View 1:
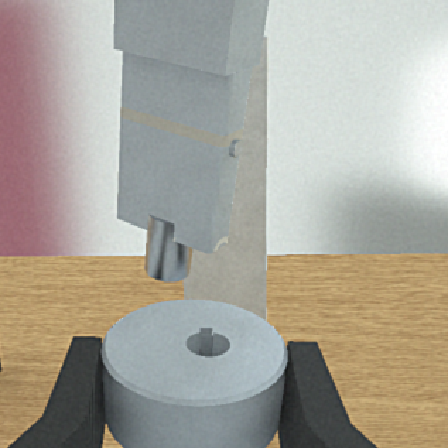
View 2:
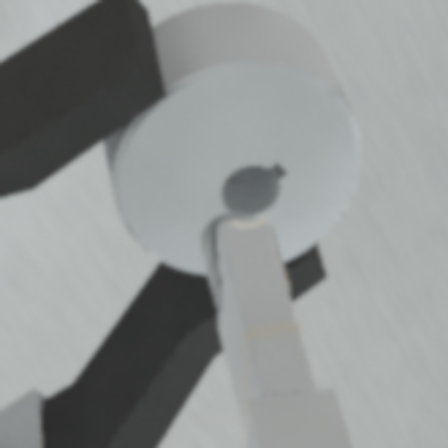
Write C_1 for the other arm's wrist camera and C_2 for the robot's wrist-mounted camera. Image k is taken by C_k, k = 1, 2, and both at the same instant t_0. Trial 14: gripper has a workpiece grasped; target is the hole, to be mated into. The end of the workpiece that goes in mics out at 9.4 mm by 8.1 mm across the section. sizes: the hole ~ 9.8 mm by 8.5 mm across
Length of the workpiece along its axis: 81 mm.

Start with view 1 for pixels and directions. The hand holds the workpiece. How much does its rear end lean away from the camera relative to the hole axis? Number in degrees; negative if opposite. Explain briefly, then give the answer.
If it were straight, the workpiece would be seen about 62° from end-on
It's seen about 60° from end-on
Its rear end leans 62 - 60 = 2° closer to the camera, so its tip points farther from the camera
=> -2
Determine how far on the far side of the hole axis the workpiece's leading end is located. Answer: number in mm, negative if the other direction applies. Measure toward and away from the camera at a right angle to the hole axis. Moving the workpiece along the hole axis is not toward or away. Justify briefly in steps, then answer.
View 1: tip at (167, 270), hole at (207, 343)
View 2: tip at (230, 235), hole at (250, 191)
Let g be the gap along the axis, d the offset away from view 1's camera, and s the offset to the right in view 1
s ≈ -7.8 mm
In view 1 it looks 12.4 mm out along the axis: 0.83 g + 0.56 d + 0.02 s = 12.4
In view 2 it looks -4.1 mm across the axis (right is positive): 0.95 d + 0.32 s = -4.1
Solving: g = 16.3 mm, d = -1.7 mm
=> -1.7
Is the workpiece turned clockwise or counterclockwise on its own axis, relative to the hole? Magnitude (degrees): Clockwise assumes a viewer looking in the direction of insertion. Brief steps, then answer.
Across its tip, its midline runs from (149, 263) to (185, 278)
Matched to the hole, that would run from (145, 269) to (188, 271)
So it's rolled about 36° clockwise
=> Clockwise, 36 degrees
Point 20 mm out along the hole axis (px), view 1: (212, 248)
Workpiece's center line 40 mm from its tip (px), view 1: (188, 22)
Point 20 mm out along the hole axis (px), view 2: (279, 282)
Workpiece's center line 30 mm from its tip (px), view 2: (278, 412)
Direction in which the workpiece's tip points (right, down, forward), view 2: [-0.19, -0.79, 0.58]
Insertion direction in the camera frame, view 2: [-0.18, -0.74, 0.64]
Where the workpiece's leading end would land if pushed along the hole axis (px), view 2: (209, 161)
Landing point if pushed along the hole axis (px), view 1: (166, 347)
